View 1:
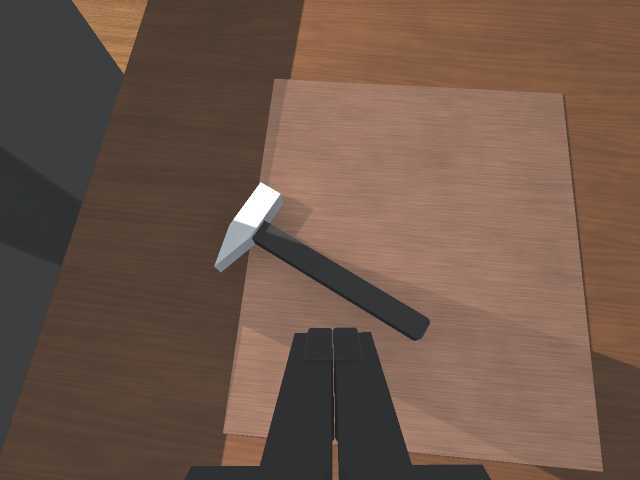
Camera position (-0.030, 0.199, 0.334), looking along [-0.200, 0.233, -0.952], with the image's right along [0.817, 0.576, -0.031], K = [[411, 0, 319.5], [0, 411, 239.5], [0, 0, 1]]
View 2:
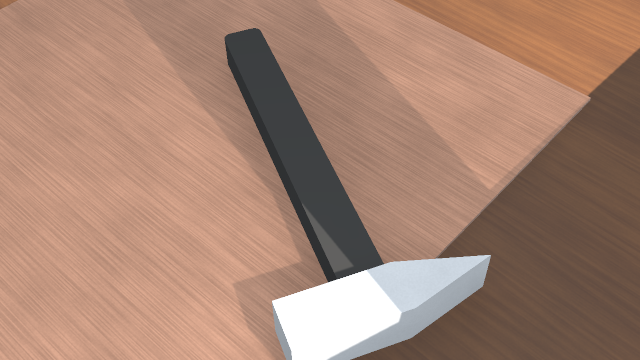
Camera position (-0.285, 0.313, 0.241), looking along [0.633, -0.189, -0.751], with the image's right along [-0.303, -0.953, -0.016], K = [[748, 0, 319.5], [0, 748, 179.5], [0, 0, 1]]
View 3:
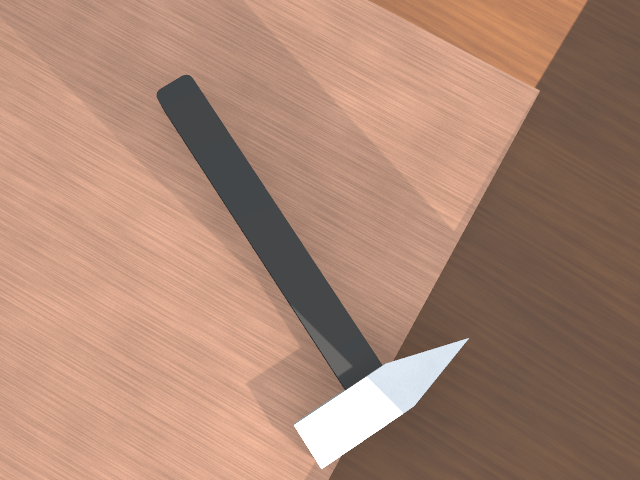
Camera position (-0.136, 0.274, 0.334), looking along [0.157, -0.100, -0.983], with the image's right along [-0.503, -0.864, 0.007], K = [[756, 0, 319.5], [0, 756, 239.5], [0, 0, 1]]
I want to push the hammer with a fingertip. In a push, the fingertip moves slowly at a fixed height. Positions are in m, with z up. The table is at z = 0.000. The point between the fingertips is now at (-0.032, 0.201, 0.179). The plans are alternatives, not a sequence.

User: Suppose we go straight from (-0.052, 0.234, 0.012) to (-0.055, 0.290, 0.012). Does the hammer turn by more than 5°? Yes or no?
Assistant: Yes

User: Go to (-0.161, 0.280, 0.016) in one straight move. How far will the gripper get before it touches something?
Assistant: About 0.210 m

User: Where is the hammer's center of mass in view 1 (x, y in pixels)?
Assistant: (260, 228)

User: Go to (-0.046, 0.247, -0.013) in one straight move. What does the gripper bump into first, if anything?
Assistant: The hammer

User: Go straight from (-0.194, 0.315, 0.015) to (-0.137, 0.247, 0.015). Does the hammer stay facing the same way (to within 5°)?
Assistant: No

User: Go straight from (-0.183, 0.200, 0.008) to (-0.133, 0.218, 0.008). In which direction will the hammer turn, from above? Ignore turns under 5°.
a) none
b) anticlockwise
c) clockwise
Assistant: b
